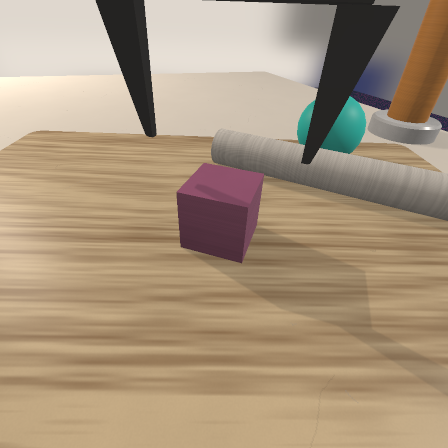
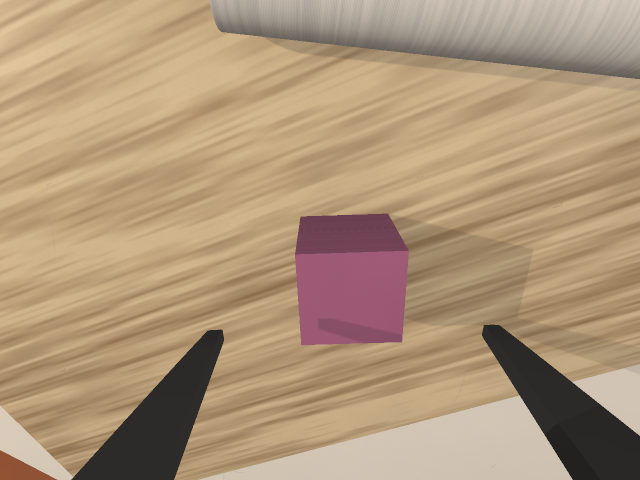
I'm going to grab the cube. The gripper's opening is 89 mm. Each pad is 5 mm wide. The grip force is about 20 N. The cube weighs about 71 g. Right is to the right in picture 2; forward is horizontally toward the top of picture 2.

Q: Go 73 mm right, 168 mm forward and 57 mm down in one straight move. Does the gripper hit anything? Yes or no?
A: Yes
